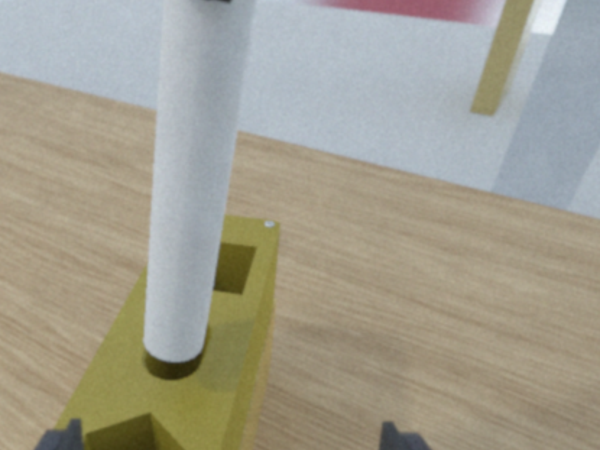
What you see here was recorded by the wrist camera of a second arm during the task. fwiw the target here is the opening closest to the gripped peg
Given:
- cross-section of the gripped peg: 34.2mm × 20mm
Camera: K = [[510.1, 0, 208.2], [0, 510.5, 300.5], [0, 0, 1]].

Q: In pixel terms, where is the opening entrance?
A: (178, 343)

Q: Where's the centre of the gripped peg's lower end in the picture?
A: (176, 329)

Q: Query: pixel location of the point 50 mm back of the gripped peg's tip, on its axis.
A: (190, 201)

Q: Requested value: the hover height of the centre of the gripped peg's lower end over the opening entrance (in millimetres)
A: 17.0 mm

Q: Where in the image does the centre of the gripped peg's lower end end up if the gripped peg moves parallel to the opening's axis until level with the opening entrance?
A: (179, 362)

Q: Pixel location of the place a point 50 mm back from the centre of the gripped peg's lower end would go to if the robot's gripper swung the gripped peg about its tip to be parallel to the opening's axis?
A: (166, 205)

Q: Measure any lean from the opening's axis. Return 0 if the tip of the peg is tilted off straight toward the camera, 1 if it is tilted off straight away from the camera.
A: 0

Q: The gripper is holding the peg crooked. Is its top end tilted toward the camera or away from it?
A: away

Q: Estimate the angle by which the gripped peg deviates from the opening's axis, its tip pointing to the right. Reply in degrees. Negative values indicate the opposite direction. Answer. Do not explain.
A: -8

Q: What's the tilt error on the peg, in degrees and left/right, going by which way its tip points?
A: 8° left

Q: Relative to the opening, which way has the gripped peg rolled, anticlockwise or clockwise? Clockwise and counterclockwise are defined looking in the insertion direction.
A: anticlockwise

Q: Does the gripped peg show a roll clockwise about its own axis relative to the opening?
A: no

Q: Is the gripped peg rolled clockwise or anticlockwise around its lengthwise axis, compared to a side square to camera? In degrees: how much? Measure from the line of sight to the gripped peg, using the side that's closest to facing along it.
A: clockwise, 5°

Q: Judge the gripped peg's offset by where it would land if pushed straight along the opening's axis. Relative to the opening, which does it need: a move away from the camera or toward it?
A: away

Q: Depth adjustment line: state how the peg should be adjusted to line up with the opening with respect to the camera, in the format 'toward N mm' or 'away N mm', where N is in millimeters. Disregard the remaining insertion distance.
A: away 9.8 mm

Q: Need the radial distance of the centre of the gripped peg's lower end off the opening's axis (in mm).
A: 9.8 mm
